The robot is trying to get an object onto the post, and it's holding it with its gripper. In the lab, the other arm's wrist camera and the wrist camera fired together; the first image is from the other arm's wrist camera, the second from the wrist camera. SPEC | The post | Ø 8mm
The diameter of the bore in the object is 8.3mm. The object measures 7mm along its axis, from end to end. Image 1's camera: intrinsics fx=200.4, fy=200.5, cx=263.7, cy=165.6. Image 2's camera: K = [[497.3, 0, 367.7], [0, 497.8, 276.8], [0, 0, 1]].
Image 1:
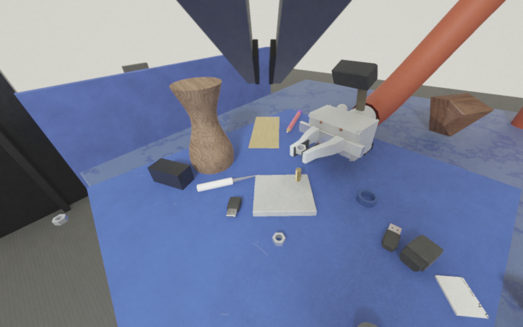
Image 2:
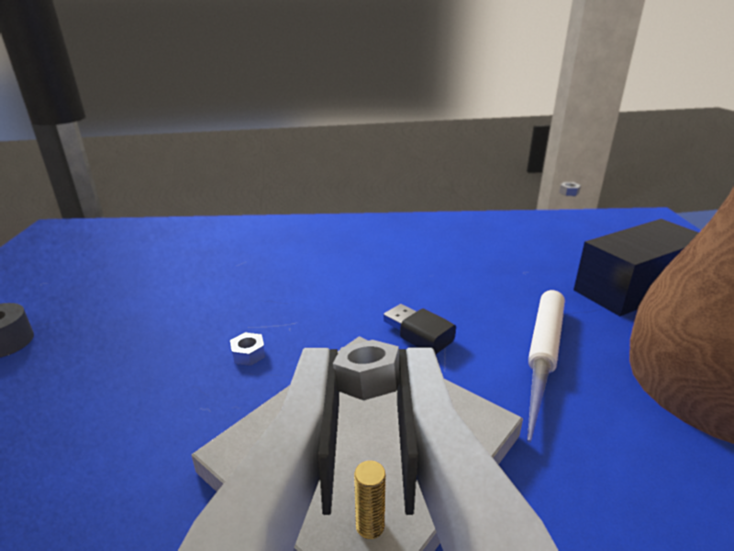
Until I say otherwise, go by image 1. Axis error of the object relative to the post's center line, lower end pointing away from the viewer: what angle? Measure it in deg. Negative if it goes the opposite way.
13

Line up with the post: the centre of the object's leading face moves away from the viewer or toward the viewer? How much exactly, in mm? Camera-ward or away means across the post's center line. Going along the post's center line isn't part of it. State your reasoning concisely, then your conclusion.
Image 1: lower end at (300, 151), post at (298, 169)
Image 2: lower end at (369, 383), post at (370, 472)
Let g be the gap along the axis, d the offset away from image 1's camera, and s the offset to the right in image 1
s ≈ 0.7 mm
In image 1 it looks 24.3 mm out along the axis: 0.79 g + 0.61 d = 24.3
In image 2 it looks 17.9 mm out along the axis: 0.63 g - 0.6 d - 0.5 s = 17.9
Solving: g = 30.0 mm, d = 1.0 mm
Final answer: 1.0 mm toward

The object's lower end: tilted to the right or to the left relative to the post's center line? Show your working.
Lower end at (300, 151)
10 mm back along its center line: (300, 145)
If it were straight, that would be at (301, 144)
The difference has a component of 0.4 px to the left
At about 0.78 px/mm, that's 0.4 / 0.78 = 0.5 mm
Its tail end leans asin(0.5 / 10) = 3° that way, so its lower end points to the right
Final answer: Right
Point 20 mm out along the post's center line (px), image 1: (299, 157)
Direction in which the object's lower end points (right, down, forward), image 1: [0.13, 0.65, 0.75]
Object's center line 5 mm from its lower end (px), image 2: (367, 362)
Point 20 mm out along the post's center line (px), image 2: (369, 412)
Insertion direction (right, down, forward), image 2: [0.01, 0.87, 0.49]
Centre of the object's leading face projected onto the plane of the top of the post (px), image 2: (370, 476)
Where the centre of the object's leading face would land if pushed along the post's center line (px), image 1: (299, 168)

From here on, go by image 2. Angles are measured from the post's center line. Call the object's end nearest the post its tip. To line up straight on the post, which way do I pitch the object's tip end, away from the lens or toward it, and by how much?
Away from the lens, 12°

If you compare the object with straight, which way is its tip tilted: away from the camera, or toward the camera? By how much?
Toward the camera, 12 degrees
